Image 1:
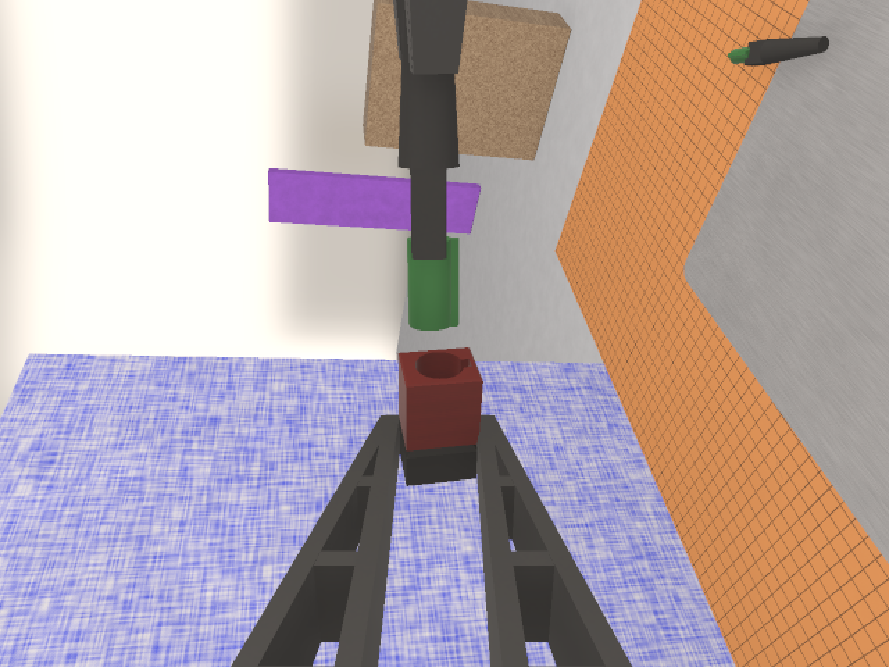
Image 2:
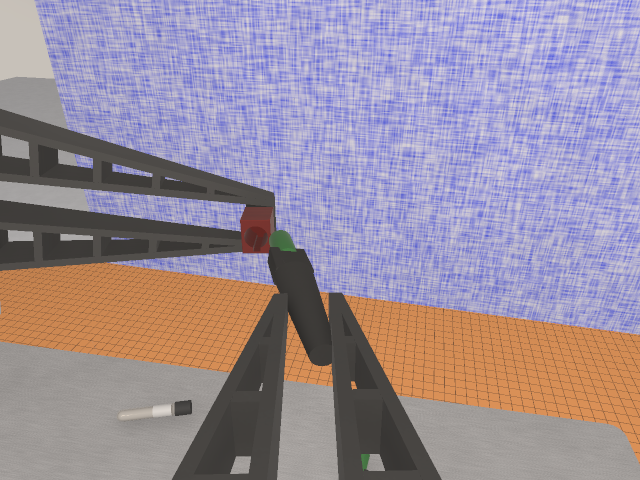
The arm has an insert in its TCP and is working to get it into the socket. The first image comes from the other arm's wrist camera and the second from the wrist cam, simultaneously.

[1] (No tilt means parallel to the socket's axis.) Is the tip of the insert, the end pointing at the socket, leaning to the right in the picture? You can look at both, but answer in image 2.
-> No

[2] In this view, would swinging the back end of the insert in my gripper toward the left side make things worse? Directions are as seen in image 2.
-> No

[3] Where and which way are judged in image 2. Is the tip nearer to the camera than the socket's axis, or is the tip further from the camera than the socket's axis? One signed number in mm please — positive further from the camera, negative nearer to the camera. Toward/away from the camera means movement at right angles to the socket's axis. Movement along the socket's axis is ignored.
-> -3.0

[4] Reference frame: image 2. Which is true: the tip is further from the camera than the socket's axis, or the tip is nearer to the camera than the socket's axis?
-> nearer

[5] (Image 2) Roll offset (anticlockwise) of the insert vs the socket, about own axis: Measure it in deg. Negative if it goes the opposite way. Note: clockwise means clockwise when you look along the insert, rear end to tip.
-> -10

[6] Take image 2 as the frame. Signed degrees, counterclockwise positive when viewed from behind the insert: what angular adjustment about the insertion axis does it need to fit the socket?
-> +10
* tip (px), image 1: [430, 324]
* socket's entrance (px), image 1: [439, 365]
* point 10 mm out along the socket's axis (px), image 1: [440, 323]
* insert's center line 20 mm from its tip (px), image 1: [429, 233]
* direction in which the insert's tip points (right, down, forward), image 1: [0.00, 0.95, 0.31]
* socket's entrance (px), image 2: [256, 237]
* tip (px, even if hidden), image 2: [279, 239]
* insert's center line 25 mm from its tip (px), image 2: [290, 266]
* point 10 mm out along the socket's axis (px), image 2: [253, 246]
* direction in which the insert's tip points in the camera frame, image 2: [-0.23, -0.39, 0.89]
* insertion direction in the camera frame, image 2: [-0.01, -0.40, 0.92]
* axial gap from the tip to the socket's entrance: 3.7 mm
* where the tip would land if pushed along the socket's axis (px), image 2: [280, 236]
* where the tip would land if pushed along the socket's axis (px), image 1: [429, 339]
